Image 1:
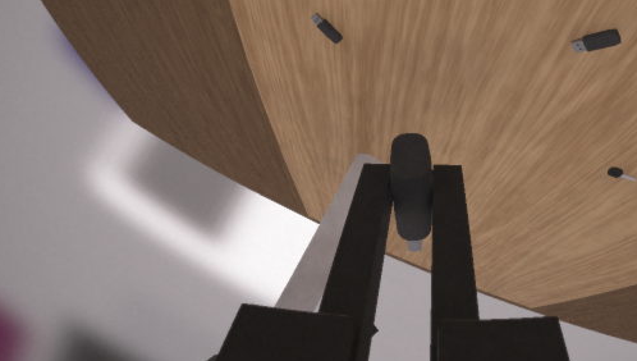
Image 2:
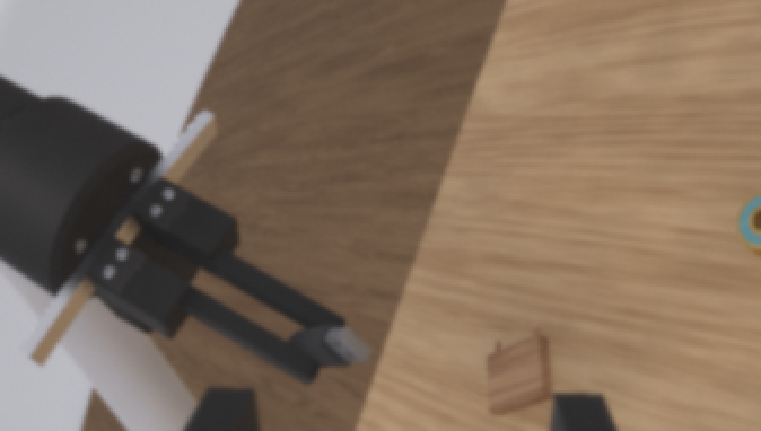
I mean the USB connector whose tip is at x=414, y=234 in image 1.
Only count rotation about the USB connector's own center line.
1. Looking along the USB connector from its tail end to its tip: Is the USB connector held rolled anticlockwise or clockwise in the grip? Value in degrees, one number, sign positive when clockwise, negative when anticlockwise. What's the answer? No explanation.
-5
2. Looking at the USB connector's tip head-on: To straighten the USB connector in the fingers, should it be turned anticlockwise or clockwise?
Anticlockwise
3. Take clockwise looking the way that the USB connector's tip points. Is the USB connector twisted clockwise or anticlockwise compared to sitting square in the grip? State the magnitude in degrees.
5° anticlockwise
